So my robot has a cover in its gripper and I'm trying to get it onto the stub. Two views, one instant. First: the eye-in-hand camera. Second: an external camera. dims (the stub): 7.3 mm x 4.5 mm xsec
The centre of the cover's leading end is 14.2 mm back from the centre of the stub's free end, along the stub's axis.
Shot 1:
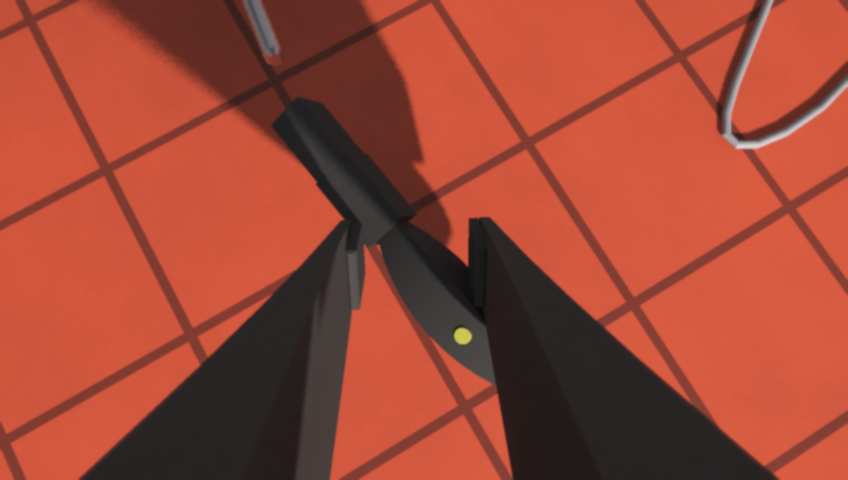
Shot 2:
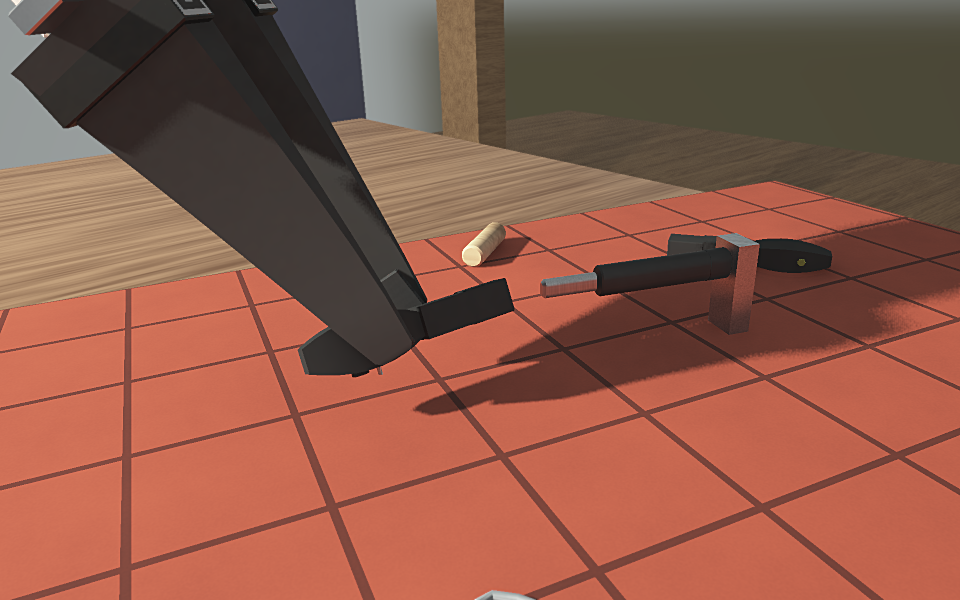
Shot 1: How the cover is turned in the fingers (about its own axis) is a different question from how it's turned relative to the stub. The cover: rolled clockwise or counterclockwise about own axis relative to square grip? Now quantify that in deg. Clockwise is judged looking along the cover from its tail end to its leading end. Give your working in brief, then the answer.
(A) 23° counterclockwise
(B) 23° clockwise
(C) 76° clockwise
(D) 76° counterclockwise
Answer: Across its leading end, its midline runs from (283, 127) to (310, 99)
Square in the fingers, that would run from (280, 125) to (313, 101)
So it's rolled about 23° counterclockwise
=> A

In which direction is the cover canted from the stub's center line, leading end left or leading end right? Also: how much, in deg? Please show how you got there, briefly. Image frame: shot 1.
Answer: Leading end at (296, 113)
50 mm back along its center line: (435, 281)
If it were straight, that would be at (378, 314)
The difference has a component of 65.7 px right
At about 4.58 px/mm, that's 65.7 / 4.58 = 14.3 mm
Its tail end leans asin(14.3 / 50) = 17° that way, so its leading end points left
=> left, 17°

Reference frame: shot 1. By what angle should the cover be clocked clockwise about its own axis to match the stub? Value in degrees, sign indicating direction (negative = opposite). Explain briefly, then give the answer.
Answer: Across its leading end, its midline runs from (283, 127) to (310, 99)
Matched to the stub, that would run from (280, 125) to (313, 101)
So it's rolled about 24° counterclockwise
=> +24

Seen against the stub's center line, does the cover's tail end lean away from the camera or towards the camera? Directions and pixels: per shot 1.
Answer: away

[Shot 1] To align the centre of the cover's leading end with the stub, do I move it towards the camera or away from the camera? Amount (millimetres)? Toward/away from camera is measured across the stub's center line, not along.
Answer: towards, 0.3 mm
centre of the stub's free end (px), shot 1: (275, 60)
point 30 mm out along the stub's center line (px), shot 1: (321, 173)
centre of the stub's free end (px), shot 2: (541, 289)
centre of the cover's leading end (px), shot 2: (504, 295)
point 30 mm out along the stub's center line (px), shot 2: (461, 300)
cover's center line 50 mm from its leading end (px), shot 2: (378, 336)
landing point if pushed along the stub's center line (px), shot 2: (541, 289)
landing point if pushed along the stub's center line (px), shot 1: (275, 60)
